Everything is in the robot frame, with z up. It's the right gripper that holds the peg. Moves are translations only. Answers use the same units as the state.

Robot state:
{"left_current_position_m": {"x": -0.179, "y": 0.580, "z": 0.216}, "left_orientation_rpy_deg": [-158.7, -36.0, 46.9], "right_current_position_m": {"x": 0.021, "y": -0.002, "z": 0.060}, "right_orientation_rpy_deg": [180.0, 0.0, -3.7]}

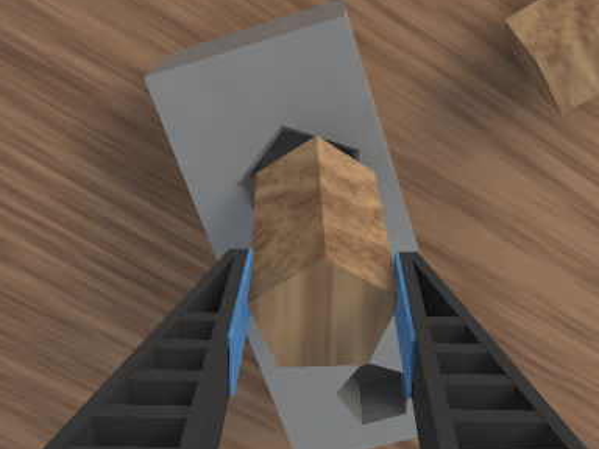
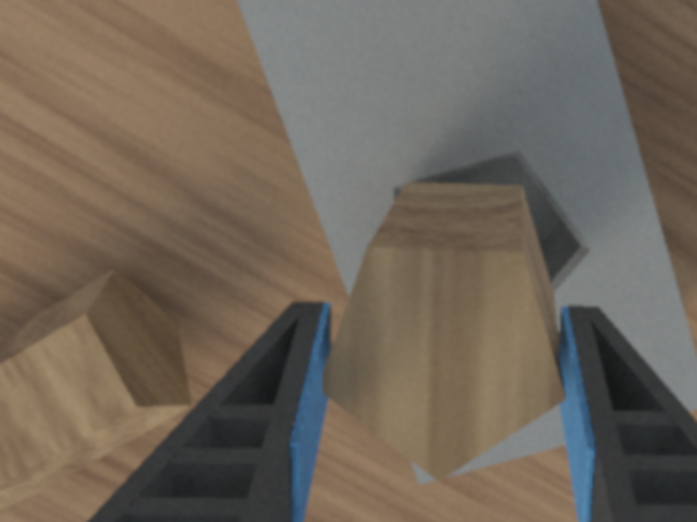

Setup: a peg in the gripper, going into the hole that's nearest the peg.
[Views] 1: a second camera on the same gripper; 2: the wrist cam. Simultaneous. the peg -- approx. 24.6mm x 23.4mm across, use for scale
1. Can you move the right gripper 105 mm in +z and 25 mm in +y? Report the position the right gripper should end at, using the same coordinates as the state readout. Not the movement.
{"x": 0.021, "y": 0.023, "z": 0.165}
